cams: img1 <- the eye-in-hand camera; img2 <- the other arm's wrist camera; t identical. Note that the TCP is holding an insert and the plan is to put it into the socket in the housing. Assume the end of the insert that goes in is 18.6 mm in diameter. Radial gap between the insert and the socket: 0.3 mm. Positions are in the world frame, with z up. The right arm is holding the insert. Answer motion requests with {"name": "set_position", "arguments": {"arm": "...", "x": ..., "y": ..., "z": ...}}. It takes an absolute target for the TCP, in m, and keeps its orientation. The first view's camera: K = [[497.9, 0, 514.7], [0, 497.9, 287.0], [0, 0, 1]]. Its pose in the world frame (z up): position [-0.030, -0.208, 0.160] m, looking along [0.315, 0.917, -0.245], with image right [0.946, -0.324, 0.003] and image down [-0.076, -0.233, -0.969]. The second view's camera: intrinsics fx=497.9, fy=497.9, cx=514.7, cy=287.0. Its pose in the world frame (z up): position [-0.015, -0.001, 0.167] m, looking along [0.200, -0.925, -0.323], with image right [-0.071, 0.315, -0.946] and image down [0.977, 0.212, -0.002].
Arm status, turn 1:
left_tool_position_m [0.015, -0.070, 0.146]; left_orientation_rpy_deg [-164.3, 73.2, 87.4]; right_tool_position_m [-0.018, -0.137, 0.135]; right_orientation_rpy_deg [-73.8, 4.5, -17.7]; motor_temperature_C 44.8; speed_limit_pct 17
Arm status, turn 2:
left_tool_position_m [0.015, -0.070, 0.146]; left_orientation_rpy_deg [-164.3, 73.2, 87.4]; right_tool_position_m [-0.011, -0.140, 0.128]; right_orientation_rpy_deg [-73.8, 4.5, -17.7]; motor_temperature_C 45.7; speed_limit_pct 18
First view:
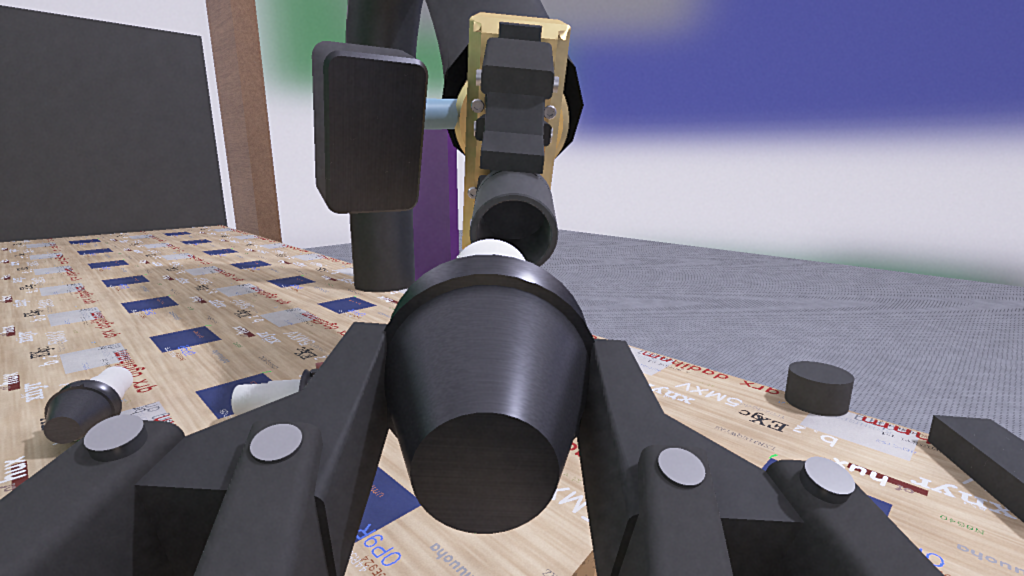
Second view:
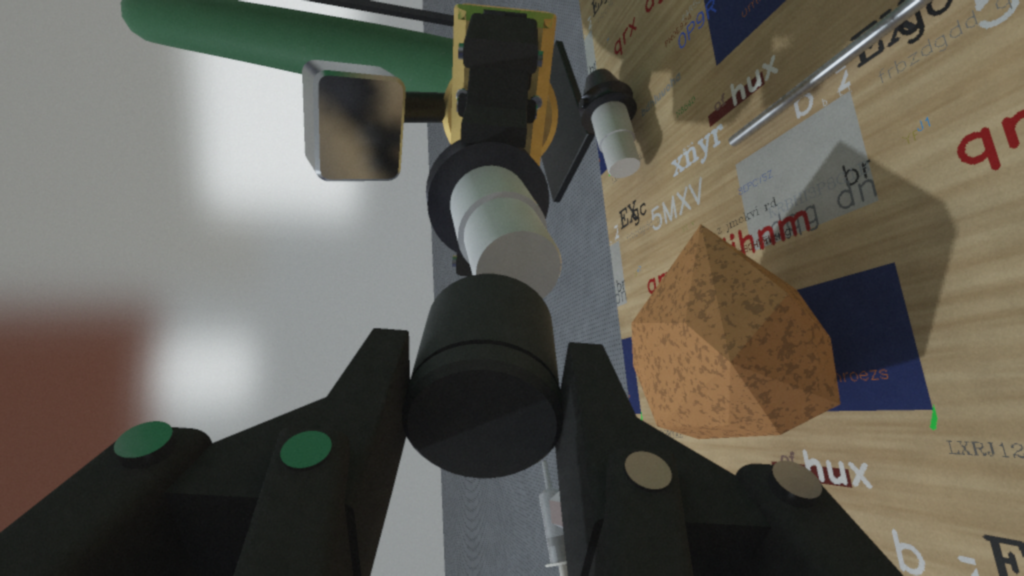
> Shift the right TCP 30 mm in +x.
{"name": "set_position", "arguments": {"arm": "right", "x": 0.019, "y": -0.140, "z": 0.128}}
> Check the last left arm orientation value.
[-164.3, 73.2, 87.4]
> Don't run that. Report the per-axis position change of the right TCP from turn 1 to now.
[0.007, -0.003, -0.007]
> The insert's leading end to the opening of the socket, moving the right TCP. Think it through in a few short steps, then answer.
Now at [-0.011, -0.140, 0.128]
Move by [0.009, 0.009, 0.008]
x: -0.011 + 0.009 = -0.002
y: -0.140 + 0.009 = -0.131
z: 0.128 + 0.008 = 0.136
Answer: {"name": "set_position", "arguments": {"arm": "right", "x": -0.002, "y": -0.131, "z": 0.136}}
